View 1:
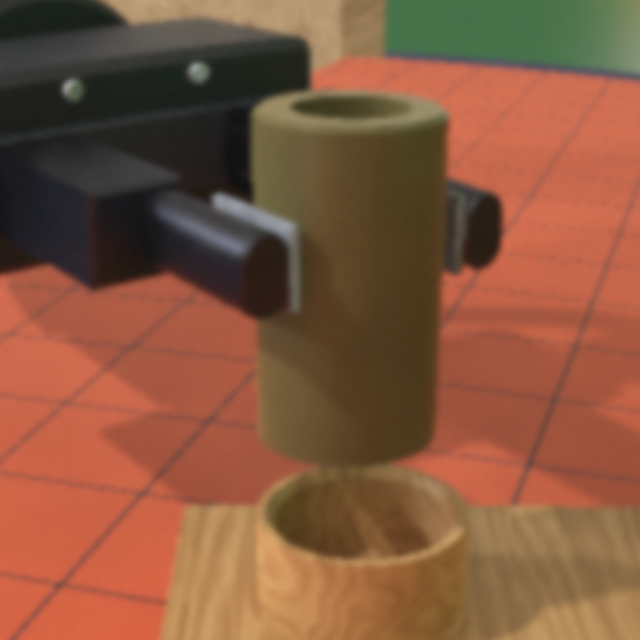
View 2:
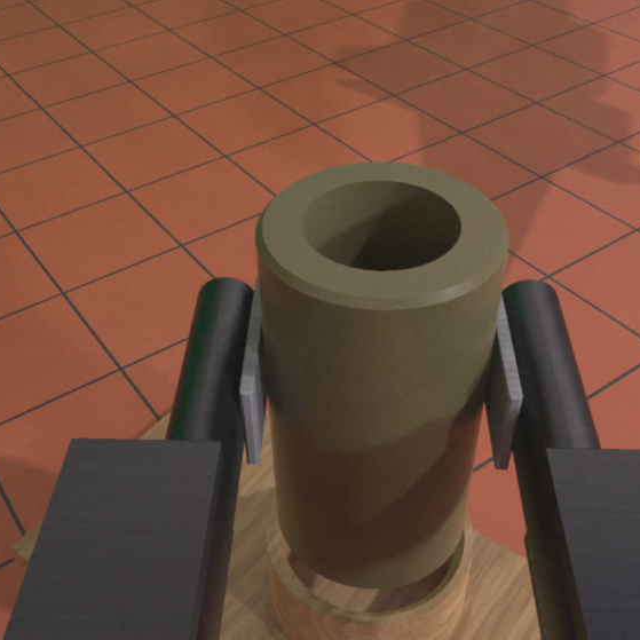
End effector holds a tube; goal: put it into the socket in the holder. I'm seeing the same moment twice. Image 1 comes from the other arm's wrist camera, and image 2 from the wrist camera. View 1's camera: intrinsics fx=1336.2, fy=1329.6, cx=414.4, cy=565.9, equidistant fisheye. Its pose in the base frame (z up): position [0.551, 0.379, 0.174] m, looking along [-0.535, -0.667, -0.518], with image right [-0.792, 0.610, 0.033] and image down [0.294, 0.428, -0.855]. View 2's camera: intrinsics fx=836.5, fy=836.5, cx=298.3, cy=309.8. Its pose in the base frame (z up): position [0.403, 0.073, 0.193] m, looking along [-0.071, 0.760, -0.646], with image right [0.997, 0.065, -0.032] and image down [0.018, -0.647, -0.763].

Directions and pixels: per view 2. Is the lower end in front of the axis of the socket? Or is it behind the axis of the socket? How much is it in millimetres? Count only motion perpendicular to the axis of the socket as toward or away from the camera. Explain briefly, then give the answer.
View 2: lower end at (370, 505), socket at (368, 528)
View 1: lower end at (346, 427), socket at (363, 510)
Let g be the gap along the axis, d the offset away from view 2's camera, and s the offset to the right in view 2
s ≈ 0.1 mm
In view 2 it looks 4.6 mm out along the axis: 0.58 g + 0.82 d = 4.6
In view 1 it looks 17.2 mm out along the axis: 0.88 g - 0.4 d - 0.27 s = 17.2
Solving: g = 16.7 mm, d = -6.2 mm
Answer: 6.2 mm in front
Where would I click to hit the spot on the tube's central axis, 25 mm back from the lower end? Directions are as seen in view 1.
(348, 314)
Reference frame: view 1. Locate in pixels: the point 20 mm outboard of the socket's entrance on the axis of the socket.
(364, 424)
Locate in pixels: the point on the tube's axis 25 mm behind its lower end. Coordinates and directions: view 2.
(373, 419)
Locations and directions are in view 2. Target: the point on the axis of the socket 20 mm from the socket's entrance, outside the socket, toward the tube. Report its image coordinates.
(370, 469)
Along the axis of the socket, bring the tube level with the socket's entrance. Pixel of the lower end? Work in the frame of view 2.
(368, 554)
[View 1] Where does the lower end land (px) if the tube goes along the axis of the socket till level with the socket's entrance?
(346, 498)
